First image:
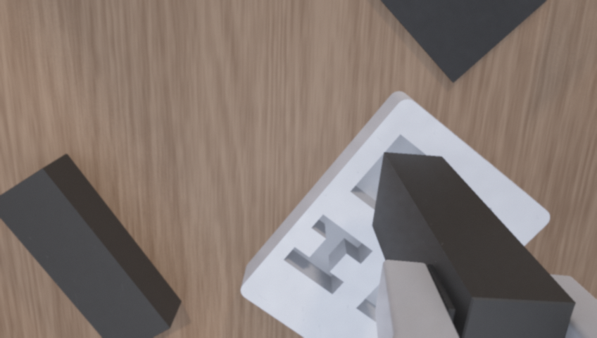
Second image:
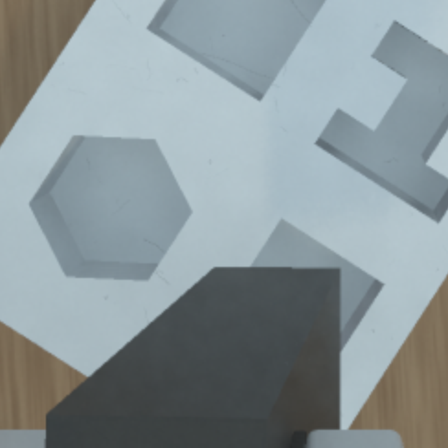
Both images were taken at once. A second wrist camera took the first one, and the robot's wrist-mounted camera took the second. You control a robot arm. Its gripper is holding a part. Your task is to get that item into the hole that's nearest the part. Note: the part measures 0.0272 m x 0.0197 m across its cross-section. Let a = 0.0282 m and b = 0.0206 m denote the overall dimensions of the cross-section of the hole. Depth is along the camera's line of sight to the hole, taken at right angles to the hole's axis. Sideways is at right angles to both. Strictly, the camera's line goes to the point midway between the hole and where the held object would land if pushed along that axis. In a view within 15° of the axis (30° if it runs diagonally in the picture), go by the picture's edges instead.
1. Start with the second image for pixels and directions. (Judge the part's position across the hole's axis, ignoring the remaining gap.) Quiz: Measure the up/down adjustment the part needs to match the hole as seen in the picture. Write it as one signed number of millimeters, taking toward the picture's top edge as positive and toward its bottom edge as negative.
+1.3 mm
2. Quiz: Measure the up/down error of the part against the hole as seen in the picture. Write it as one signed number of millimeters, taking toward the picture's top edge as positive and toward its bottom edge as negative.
-1.3 mm
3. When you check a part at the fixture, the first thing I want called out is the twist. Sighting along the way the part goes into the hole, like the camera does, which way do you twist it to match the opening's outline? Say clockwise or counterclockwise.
clockwise
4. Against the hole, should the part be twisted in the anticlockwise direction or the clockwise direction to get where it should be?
clockwise
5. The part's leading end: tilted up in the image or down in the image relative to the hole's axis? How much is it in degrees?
down, 3°
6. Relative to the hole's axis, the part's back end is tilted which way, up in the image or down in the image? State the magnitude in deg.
up, 3°
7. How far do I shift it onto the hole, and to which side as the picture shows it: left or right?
0.7 mm to the right
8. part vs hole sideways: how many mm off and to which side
0.7 mm, left
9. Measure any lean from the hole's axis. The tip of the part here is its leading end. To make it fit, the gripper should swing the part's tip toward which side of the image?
Left
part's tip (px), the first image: [405, 191]
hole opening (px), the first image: [395, 179]
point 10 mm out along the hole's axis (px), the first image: [400, 189]
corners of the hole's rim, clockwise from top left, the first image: [400, 134], [442, 168], [391, 223], [350, 191]
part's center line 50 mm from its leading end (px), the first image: [454, 272]
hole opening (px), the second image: [287, 321]
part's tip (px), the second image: [277, 355]
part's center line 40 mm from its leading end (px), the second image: [233, 433]
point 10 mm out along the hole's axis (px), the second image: [283, 337]
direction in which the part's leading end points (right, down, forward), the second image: [0.06, 0.05, 1.00]
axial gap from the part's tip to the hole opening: 15.3 mm
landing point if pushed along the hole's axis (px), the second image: [283, 329]
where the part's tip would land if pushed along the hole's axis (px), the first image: [398, 176]
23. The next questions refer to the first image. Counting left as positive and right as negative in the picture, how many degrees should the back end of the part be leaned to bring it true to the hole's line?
2°
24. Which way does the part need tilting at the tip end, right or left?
Right
